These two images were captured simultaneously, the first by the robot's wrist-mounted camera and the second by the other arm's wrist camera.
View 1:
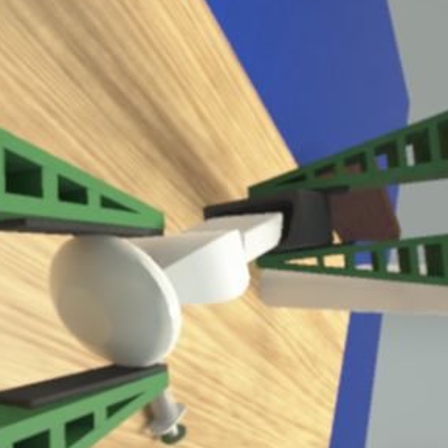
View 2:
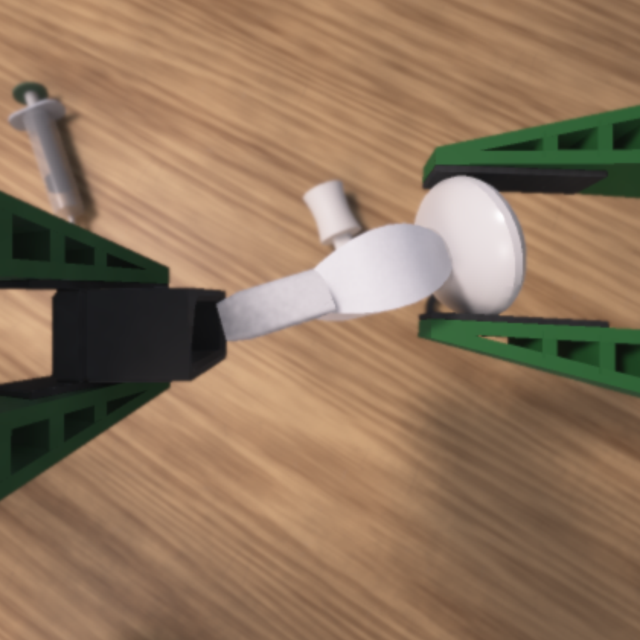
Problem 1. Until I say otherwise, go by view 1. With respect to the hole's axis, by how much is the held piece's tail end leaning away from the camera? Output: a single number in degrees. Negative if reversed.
7
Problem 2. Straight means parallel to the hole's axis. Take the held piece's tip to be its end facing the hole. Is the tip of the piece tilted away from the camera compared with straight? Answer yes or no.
no
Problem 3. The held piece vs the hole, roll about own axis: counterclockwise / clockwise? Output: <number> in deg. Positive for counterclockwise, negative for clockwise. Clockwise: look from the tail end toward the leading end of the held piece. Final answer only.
-4
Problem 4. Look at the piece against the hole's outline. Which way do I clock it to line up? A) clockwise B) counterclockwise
B
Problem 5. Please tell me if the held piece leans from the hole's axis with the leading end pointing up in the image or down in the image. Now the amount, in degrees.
18° up
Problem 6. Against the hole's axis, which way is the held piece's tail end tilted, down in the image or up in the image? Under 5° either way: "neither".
Down
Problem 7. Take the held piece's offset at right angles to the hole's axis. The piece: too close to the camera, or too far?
Too close
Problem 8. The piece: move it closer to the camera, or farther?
Farther
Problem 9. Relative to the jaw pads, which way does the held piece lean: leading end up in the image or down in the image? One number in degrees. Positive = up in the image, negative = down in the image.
21
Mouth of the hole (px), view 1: (250, 225)
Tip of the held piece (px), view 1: (254, 227)
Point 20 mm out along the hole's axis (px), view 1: (209, 224)
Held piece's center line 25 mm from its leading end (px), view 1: (193, 258)
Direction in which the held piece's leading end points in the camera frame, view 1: [0.55, -0.37, 0.75]
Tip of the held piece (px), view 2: (224, 324)
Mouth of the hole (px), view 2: (210, 328)
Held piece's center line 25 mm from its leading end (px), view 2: (347, 285)
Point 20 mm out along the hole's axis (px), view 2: (312, 327)
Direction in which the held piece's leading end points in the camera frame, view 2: [-0.95, 0.29, -0.11]
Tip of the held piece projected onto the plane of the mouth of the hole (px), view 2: (207, 324)
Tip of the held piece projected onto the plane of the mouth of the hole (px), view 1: (260, 227)
